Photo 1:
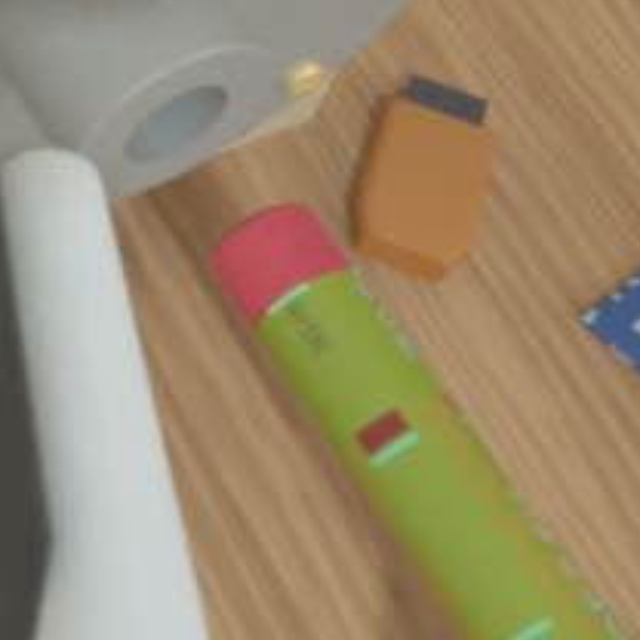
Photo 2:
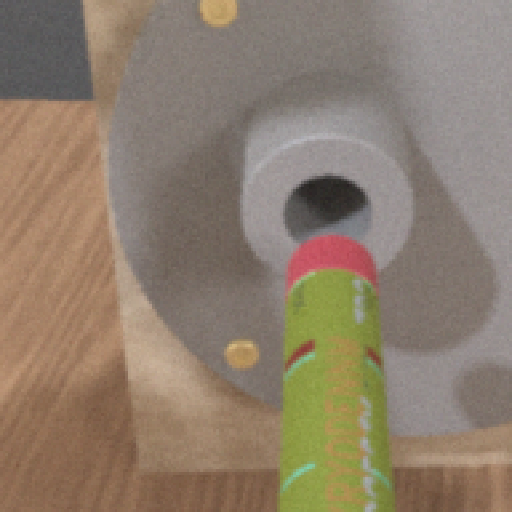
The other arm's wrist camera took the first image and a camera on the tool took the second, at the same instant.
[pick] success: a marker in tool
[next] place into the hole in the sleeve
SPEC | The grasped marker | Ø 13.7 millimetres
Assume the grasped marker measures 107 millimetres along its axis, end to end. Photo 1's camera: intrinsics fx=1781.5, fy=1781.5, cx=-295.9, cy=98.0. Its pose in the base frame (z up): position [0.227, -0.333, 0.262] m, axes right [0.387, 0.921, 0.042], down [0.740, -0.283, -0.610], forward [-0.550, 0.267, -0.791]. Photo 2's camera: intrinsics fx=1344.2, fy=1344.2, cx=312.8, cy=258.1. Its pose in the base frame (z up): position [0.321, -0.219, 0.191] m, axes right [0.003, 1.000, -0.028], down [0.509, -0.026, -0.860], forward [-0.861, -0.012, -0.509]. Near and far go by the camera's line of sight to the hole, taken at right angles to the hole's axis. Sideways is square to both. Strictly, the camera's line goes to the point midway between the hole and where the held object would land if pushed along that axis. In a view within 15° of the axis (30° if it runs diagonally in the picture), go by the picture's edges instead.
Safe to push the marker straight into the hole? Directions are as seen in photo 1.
Yes. It's lined up and straight, so guide it straight in.
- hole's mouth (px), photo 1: [176, 124]
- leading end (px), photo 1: [256, 233]
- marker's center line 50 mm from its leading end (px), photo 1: [520, 605]
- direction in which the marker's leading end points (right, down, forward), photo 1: [-0.38, -0.74, 0.55]
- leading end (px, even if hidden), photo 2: [331, 270]
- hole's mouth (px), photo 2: [327, 214]
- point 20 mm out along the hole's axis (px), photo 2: [329, 278]
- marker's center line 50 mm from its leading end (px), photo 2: [336, 486]
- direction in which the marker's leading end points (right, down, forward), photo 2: [0.00, -0.51, 0.86]
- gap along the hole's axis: 17.7 mm
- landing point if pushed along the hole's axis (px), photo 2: [330, 214]
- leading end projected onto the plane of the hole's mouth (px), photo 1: [178, 124]
